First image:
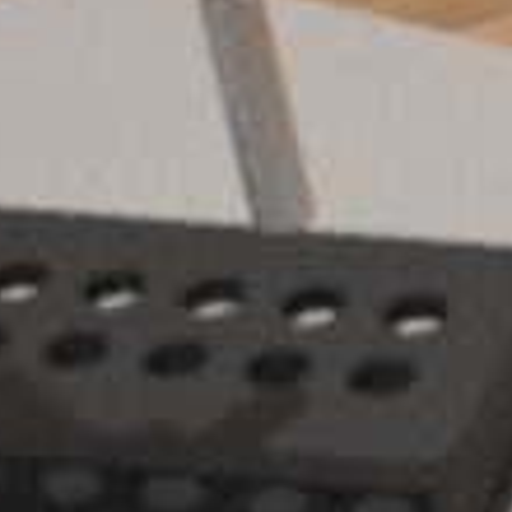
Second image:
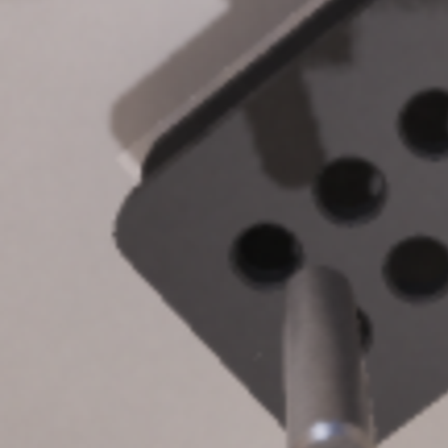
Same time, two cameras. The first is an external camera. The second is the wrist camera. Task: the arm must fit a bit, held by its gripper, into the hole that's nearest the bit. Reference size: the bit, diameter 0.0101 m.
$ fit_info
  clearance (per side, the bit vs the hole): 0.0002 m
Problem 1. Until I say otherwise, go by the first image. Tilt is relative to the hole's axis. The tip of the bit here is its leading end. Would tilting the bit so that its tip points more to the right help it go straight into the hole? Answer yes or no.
no

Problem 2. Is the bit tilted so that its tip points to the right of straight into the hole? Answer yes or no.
yes

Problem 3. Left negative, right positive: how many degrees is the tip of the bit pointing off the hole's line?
4°

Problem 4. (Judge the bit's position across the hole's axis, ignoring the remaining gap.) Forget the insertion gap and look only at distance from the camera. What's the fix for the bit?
Move it away from the camera.

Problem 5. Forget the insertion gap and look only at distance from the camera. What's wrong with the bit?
Too close to the camera.

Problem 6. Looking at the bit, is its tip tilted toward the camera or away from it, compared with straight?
toward

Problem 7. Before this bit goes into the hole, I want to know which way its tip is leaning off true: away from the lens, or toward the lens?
Toward the lens

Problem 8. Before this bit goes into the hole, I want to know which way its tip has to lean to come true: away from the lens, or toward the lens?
Away from the lens

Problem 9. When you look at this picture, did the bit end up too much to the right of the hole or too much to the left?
right

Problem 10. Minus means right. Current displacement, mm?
-5.1 mm

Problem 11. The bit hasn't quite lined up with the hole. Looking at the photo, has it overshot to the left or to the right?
It has overshot to the right.
